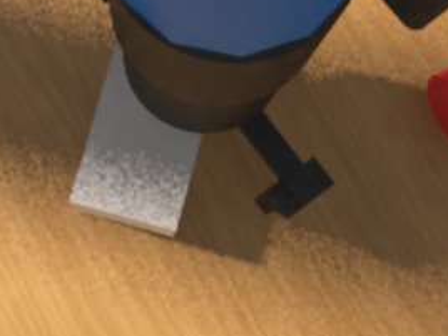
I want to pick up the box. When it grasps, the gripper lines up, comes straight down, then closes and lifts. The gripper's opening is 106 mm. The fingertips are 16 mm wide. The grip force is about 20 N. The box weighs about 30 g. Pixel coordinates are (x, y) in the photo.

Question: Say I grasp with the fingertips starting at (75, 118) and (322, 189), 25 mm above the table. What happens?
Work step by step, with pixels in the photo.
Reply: Way in: clear.
The fingers overlap it by 16 mm from their tips.
Width at the pads: 43 mm
Once gripped, the pads press on it head-on.
Weight: about 30 g
Center of mass: (146, 142), 1 mm horizontally from the middle of where it's gripped
The pads can hold that.
Answer: It's held firmly, and lifts cleanly.
